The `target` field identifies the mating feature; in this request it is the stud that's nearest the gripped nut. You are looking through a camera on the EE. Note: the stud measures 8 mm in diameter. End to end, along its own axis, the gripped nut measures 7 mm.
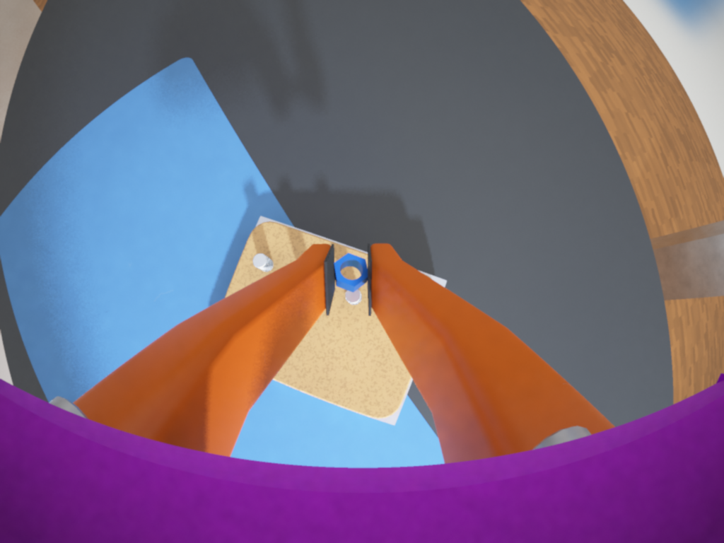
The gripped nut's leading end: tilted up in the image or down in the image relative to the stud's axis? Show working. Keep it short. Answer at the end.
Leading end at (350, 276)
10 mm back along its center line: (352, 265)
If it were straight, that would be at (348, 272)
The difference has a component of 6.4 px up in the image
At about 2.56 px/mm, that's 6.4 / 2.56 = 2.5 mm
Its rear end leans asin(2.5 / 10) = 14° that way, so its leading end points down in the image
Answer: down
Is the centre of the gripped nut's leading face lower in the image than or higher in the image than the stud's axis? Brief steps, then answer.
Leading end at (350, 276), stud at (352, 295)
Gap along the axis ≈ 24.5 mm
Pushed straight on, it lands at (353, 283)
Its miss has a component of 11.4 px up in the image
Scale that way ≈ 2.03 px/mm
Offset = 11.4 / 2.03 = 5.6 mm
Answer: higher
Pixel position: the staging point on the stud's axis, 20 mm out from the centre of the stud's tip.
(350, 290)
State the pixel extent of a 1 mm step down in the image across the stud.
2.0
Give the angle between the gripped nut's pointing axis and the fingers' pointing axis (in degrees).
42 degrees
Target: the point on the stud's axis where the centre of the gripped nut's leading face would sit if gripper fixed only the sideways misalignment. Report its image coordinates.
(349, 289)
